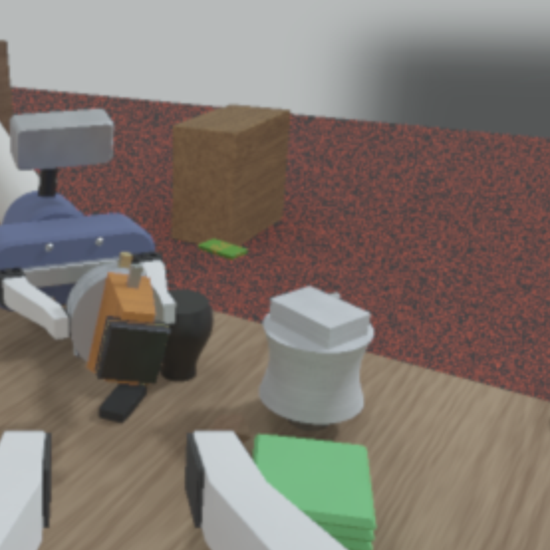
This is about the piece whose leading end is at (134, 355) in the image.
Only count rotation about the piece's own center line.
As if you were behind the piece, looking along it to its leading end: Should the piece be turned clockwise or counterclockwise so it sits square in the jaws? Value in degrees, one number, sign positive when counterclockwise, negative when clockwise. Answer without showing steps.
-12.4
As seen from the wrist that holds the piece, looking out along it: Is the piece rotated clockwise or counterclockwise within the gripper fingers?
Counterclockwise
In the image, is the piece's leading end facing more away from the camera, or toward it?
Toward
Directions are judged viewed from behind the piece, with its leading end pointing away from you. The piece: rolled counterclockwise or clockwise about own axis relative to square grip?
Counterclockwise
